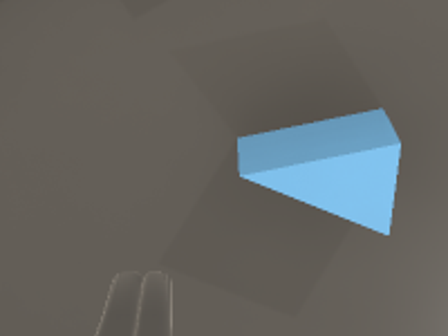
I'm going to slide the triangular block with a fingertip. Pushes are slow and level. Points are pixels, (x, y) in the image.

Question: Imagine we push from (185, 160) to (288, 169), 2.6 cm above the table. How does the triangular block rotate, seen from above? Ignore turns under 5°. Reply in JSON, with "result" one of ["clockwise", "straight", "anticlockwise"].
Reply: {"result": "straight"}
